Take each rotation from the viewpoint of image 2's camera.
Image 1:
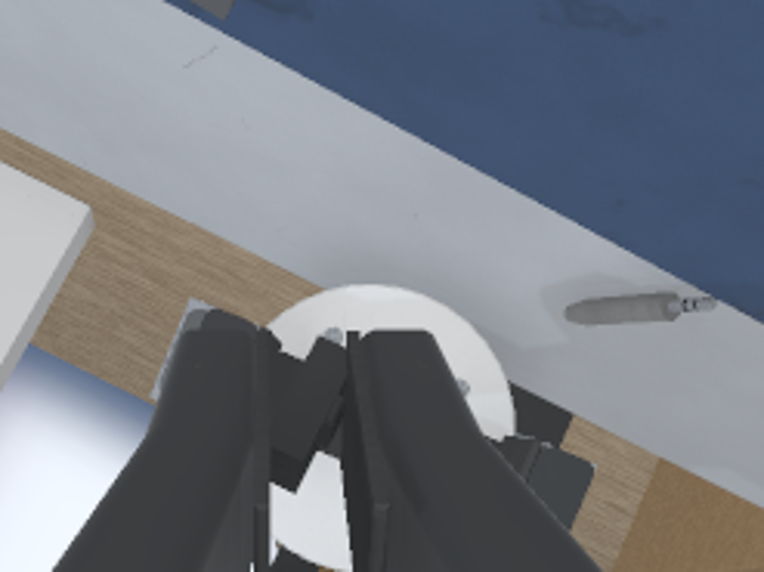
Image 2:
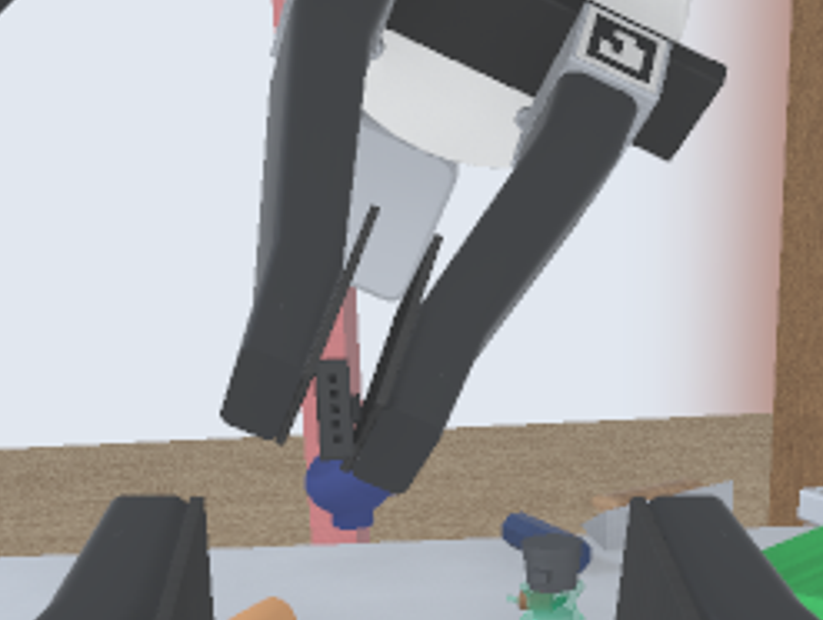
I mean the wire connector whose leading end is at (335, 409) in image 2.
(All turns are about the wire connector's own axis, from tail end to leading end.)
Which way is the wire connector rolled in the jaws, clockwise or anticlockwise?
anticlockwise

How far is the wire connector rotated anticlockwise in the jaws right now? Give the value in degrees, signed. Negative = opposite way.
26
